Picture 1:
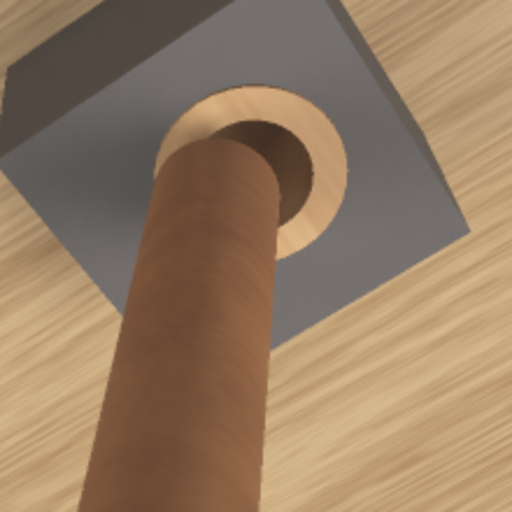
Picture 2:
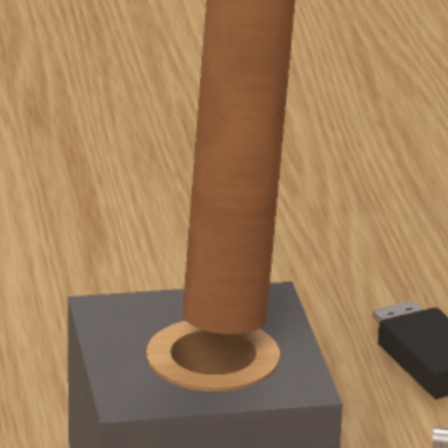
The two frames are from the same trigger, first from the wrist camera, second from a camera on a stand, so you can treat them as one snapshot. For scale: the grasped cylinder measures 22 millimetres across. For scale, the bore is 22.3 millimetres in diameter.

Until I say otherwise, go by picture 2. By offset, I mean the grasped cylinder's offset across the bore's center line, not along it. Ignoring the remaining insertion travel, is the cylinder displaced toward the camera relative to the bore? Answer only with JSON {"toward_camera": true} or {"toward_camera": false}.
{"toward_camera": false}
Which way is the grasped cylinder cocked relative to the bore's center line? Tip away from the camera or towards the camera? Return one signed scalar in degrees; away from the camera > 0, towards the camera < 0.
-7
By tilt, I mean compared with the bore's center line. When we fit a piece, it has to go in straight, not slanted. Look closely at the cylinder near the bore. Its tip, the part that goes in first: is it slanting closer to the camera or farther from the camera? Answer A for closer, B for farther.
A
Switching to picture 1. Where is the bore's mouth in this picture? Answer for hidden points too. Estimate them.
(251, 178)
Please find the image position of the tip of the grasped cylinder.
(216, 197)
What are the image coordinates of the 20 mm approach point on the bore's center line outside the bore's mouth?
(262, 230)
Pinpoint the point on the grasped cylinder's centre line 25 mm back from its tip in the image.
(206, 266)
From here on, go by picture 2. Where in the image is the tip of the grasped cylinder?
(224, 316)
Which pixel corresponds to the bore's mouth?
(213, 352)
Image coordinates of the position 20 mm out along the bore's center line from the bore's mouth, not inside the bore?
(215, 285)
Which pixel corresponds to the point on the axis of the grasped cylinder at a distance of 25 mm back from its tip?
(231, 227)
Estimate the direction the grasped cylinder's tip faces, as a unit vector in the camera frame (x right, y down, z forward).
[-0.09, 0.92, 0.37]
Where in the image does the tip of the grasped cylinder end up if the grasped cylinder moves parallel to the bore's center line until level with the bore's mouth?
(223, 340)
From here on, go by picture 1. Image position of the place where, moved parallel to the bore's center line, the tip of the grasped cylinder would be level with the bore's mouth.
(213, 179)
